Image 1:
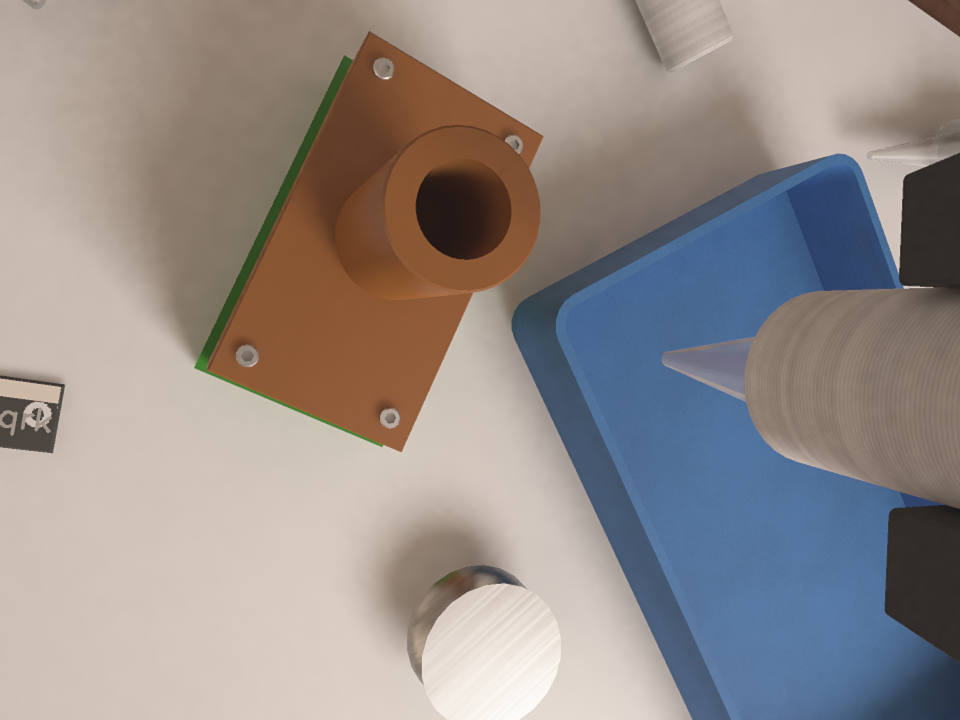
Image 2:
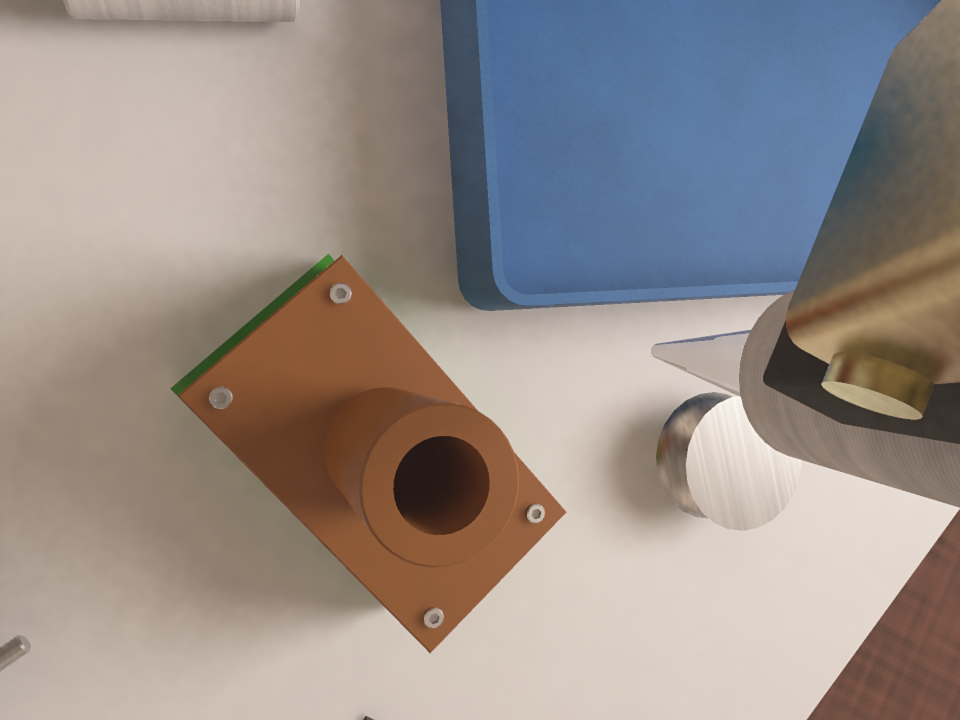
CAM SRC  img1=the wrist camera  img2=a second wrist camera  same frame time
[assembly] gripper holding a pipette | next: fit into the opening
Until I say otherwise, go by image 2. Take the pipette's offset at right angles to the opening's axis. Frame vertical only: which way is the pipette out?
Toward the top
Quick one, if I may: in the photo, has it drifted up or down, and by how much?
Up, 26.4 mm
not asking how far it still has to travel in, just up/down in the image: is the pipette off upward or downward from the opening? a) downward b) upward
b
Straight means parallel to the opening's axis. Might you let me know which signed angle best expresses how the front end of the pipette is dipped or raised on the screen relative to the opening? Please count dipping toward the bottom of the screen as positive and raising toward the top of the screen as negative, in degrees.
-4°
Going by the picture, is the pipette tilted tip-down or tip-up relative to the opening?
tip-up
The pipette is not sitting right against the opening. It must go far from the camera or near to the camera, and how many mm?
Near to the camera, by 26.7 mm.
